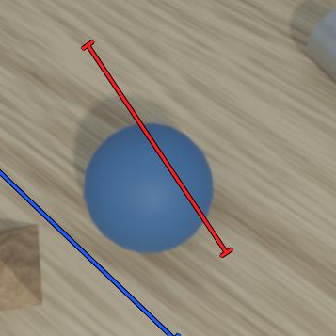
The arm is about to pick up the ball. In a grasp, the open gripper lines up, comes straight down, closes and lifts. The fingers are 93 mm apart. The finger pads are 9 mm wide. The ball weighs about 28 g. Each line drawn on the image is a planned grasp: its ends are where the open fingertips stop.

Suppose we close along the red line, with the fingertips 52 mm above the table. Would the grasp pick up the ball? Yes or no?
No
